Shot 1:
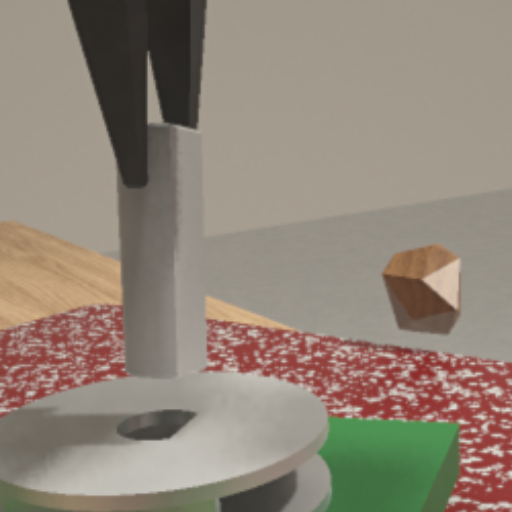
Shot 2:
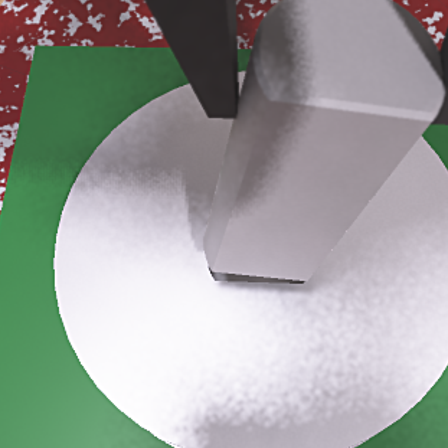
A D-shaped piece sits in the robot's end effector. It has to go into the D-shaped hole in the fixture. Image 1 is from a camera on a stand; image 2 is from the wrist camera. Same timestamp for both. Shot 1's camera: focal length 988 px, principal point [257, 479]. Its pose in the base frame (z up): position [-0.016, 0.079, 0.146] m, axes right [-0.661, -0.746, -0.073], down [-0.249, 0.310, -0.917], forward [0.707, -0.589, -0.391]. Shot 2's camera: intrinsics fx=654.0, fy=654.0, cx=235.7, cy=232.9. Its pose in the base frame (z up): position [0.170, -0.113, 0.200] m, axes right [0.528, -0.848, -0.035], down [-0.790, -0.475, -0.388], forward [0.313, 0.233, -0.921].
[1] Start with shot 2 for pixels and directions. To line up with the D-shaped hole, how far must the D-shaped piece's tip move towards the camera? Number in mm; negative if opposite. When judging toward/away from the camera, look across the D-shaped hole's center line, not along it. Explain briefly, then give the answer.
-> Shot 2: tip at [260, 246], D-shaped hole at [259, 252]
Shot 1: tip at [170, 372], D-shaped hole at [160, 424]
Let g be the gap along the axis, d the offset away from shot 2's camera, and s the offset to the right in shot 2
s ≈ 0.3 mm
In shot 2 it looks 1.4 mm out along the axis: 0.36 g + 0.93 d = 1.4
In shot 1 it looks 15.0 mm out along the axis: 0.94 g + 0.14 d + 0.3 s = 15.0
Solving: g = 16.6 mm, d = -4.9 mm
Answer: -4.9
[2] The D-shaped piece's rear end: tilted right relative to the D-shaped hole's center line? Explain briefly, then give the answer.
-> Tip at [260, 246]
50 mm back along its center line: [316, 133]
If it were straight, that would be at [260, 129]
The difference has a component of 55.5 px right
At about 6.33 px/mm, that's 55.5 / 6.33 = 8.8 mm
Its rear end leans asin(8.8 / 50) = 10° that way, so its tip points left
Answer: Yes
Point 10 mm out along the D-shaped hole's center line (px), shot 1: [157, 393]
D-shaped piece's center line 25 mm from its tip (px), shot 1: [167, 287]
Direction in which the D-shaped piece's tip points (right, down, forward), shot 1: [0.01, 0.97, 0.23]
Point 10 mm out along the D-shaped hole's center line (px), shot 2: [259, 237]
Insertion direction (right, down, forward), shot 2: [0.04, 0.39, 0.92]
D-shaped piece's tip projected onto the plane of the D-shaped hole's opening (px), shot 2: [260, 270]
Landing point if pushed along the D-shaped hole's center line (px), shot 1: [175, 424]
